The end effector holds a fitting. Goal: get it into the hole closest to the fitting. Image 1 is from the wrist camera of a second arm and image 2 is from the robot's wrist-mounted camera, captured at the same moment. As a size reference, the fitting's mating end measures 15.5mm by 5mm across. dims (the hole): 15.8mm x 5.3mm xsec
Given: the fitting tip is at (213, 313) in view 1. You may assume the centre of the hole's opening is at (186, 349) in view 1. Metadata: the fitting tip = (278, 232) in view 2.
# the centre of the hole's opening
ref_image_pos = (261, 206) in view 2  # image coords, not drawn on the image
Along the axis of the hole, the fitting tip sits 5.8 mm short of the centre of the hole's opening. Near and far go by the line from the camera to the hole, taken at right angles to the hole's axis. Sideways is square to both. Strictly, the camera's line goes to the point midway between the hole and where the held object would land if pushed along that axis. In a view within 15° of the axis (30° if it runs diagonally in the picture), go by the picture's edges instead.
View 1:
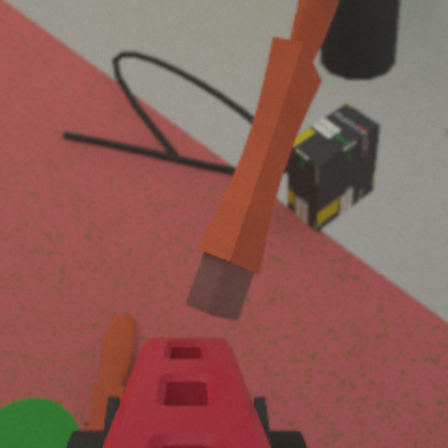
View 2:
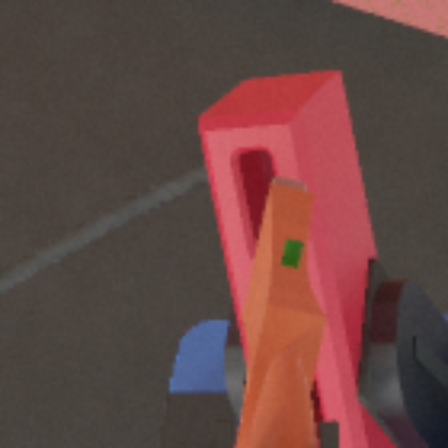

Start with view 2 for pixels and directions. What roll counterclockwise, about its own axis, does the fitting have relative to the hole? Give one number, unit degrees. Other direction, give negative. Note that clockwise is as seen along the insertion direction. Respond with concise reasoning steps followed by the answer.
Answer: Across its tip, its midline runs from (261, 228) to (295, 236)
Matched to the hole, that would run from (261, 235) to (295, 229)
So it's rolled about 23° clockwise
Final answer: -23

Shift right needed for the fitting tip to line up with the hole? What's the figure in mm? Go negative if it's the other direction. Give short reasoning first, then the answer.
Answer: Tip at (278, 232), hole at (261, 206)
Gap along the axis ≈ 5.8 mm
Pushed straight in, it lands at (292, 215)
Its miss has a component of 29.2 px right
Scale that way ≈ 7.11 px/mm
Offset = 29.2 / 7.11 = 4.1 mm
Final answer: -4.1

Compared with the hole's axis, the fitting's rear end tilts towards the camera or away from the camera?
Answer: towards
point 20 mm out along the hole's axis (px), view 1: (186, 225)
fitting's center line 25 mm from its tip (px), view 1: (260, 172)
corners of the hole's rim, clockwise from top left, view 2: (234, 154), (267, 151), (289, 258), (255, 260)
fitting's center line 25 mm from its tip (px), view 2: (277, 306)
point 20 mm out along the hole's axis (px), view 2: (205, 269)
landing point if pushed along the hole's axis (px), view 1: (213, 351)

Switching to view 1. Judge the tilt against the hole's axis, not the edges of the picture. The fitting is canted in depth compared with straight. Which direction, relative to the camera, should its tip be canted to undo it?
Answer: Away from the camera

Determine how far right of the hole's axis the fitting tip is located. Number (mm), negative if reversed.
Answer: +4.5
